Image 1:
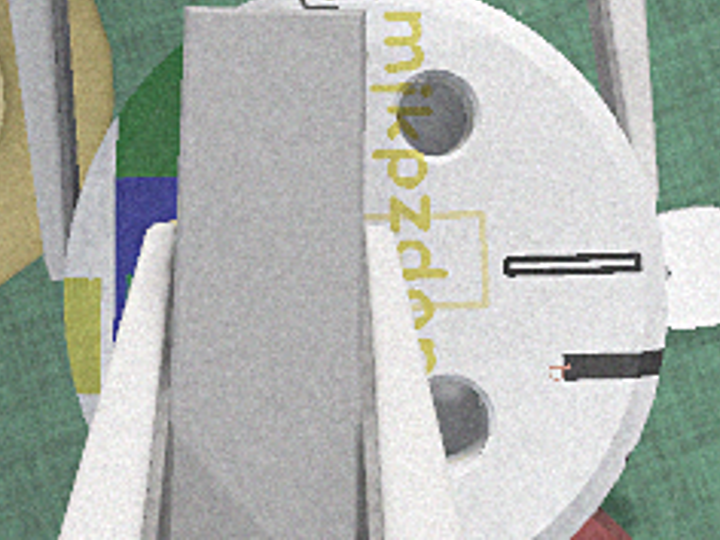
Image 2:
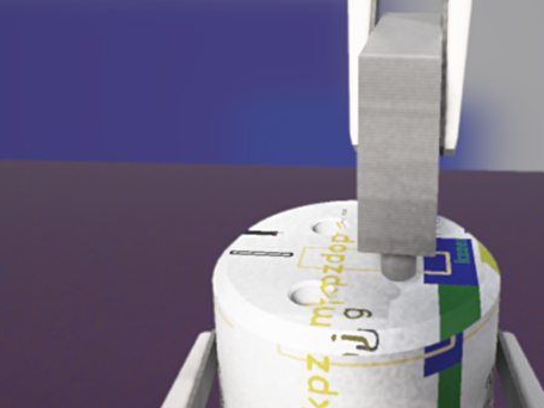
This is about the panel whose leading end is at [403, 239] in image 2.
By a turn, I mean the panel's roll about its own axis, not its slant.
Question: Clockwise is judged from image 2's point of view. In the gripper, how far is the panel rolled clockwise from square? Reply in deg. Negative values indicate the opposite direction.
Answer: 0.0
